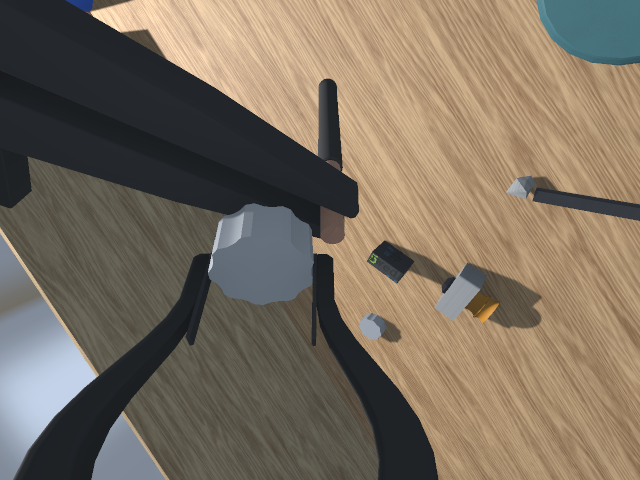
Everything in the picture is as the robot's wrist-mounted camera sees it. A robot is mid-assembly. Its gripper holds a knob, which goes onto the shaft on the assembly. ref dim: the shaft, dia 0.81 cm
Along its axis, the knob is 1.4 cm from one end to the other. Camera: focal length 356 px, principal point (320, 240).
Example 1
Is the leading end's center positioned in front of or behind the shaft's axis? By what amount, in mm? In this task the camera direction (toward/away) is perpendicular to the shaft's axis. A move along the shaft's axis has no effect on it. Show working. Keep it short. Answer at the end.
Leading end at (264, 240), shaft at (332, 235)
Gap along the axis ≈ 1.4 mm
Pushed straight on, it lands at (265, 237)
Its miss has a component of 6.1 px away from the viewer
Scale that way ≈ 2.13 px/mm
Offset = 6.1 / 2.13 = 2.9 mm
Final answer: 2.9 mm behind
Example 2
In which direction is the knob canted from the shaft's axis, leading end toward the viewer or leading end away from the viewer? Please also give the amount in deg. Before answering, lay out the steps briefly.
If it were straight, the knob would be seen about 46° from end-on
It's seen about 45° from end-on
Its rear end leans 46 - 45 = 1° toward the viewer, so its leading end points away from the viewer
Final answer: 1° away
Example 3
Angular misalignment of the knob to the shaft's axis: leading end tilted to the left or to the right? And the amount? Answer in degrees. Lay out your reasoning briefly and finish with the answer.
Leading end at (264, 240)
10 mm back along its center line: (263, 263)
If it were straight, that would be at (261, 263)
The difference has a component of 2.0 px to the right
At about 3.22 px/mm, that's 2.0 / 3.22 = 0.6 mm
Its rear end leans asin(0.6 / 10) = 3° that way, so its leading end points to the left
Final answer: 3° left
